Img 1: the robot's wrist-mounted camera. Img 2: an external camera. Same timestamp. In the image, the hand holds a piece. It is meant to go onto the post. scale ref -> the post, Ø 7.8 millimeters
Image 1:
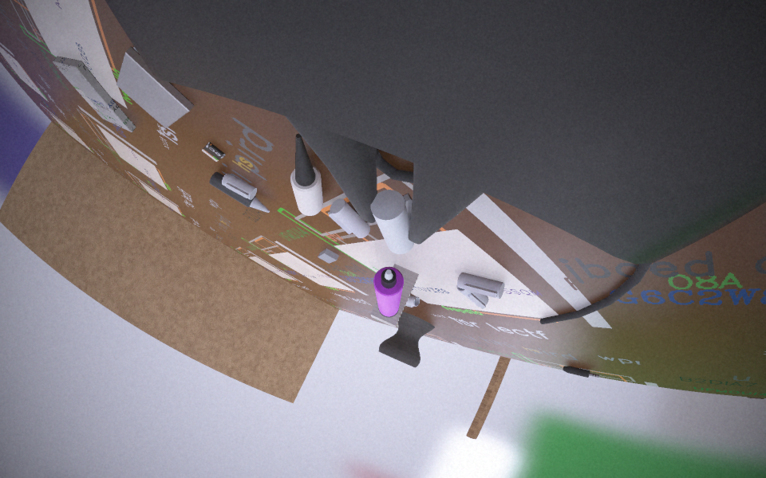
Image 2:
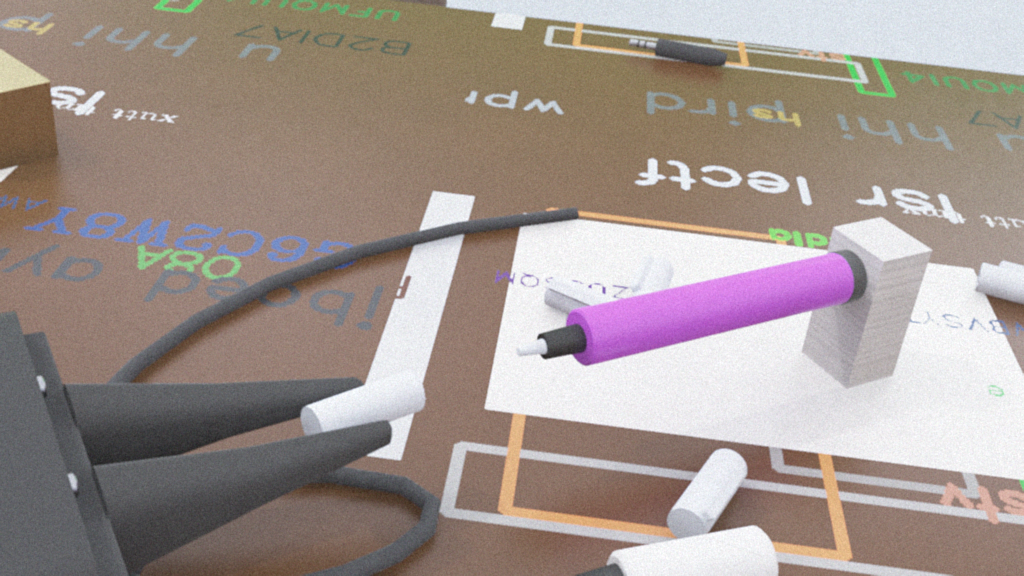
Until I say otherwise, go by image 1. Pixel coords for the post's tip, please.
(388, 272)

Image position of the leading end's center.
(400, 241)

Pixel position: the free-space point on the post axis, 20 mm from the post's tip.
(388, 259)

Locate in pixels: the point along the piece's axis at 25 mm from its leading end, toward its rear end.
(389, 210)

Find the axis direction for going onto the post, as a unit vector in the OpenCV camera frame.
[0.01, 0.34, 0.94]

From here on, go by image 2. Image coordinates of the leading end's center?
(413, 390)

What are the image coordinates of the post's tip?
(518, 352)

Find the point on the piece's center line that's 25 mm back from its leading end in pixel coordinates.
(325, 422)

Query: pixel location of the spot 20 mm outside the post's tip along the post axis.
(447, 368)

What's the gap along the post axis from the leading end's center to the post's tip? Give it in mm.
27.6 mm

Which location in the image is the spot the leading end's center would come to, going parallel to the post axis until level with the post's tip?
(512, 367)

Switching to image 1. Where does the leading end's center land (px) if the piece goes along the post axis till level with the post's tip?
(398, 262)

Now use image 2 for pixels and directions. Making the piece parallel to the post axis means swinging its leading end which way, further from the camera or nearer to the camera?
nearer

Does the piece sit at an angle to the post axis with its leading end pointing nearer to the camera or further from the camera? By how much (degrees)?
further, 9°

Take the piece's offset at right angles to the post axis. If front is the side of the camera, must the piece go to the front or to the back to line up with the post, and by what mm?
To the front, 5.6 mm.

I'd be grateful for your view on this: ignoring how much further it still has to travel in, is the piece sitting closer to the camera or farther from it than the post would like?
farther

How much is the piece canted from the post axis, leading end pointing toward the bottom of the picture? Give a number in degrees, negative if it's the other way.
-6

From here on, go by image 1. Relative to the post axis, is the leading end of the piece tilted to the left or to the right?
right

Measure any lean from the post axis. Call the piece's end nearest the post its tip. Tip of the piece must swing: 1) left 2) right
1
